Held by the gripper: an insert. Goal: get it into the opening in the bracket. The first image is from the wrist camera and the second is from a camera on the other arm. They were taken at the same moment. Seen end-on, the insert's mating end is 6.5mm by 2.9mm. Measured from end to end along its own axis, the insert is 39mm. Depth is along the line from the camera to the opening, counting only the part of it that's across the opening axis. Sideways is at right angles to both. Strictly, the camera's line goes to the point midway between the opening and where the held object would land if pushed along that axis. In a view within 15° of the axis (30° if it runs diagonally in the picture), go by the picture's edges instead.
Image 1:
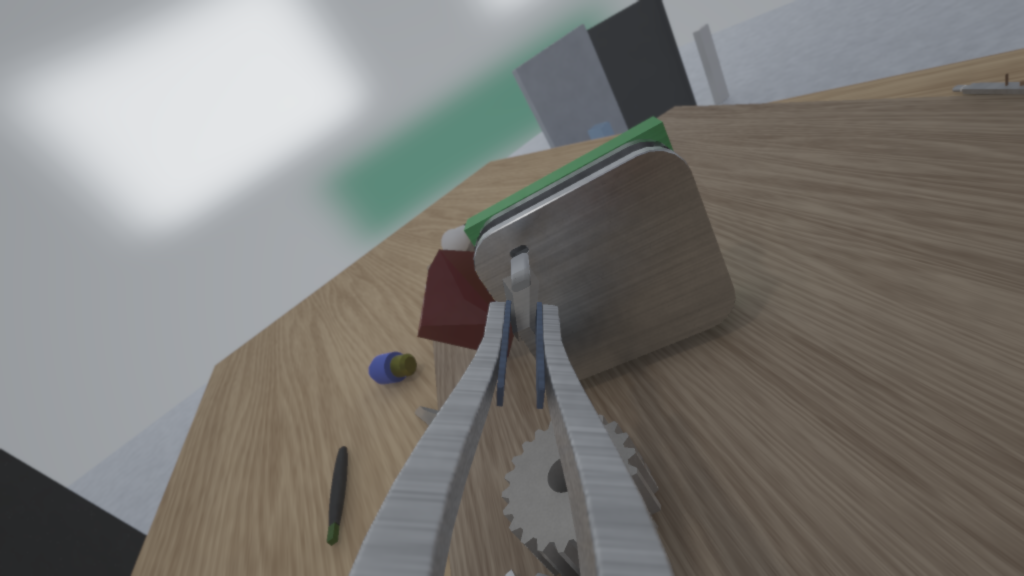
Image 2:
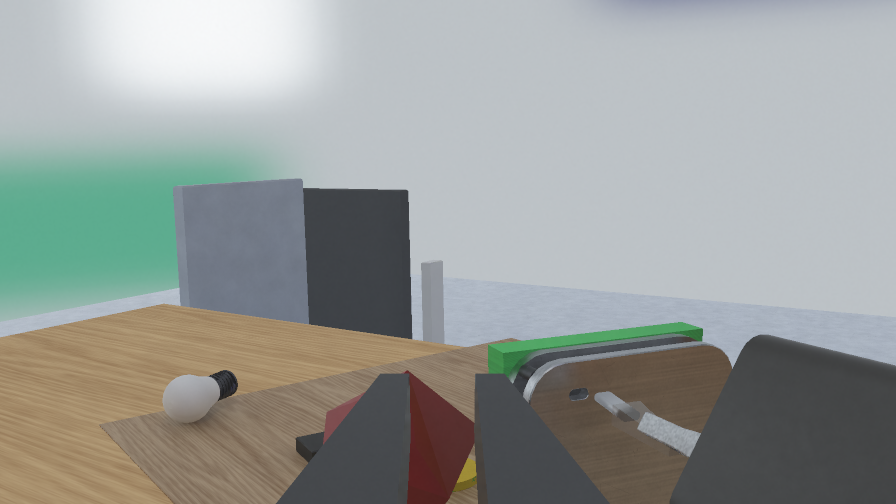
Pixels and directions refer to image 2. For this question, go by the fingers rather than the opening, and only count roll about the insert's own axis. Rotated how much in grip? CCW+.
+32°
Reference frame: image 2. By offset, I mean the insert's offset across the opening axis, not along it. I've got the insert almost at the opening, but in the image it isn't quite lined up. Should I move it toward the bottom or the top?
bottom
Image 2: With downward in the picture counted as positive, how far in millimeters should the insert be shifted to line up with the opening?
+3.1 mm
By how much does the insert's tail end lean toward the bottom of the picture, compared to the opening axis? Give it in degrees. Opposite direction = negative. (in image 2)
5
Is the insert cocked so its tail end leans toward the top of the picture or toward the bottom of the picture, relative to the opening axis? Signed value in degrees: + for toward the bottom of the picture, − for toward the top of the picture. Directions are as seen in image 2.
5
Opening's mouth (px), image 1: (519, 252)
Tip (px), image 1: (519, 258)
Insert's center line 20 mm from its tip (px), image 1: (521, 292)
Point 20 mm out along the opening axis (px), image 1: (518, 277)
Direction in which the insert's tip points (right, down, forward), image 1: [-0.02, -0.58, 0.82]
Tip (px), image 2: (602, 396)
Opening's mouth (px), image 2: (579, 394)
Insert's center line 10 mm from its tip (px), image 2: (619, 408)
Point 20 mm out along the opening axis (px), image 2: (612, 412)
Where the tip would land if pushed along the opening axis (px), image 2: (583, 386)
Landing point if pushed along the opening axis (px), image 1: (519, 244)
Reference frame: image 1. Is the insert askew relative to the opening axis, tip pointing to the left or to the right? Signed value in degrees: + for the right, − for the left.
-3
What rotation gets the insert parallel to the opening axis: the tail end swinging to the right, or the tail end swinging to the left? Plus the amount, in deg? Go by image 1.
Left, 3°
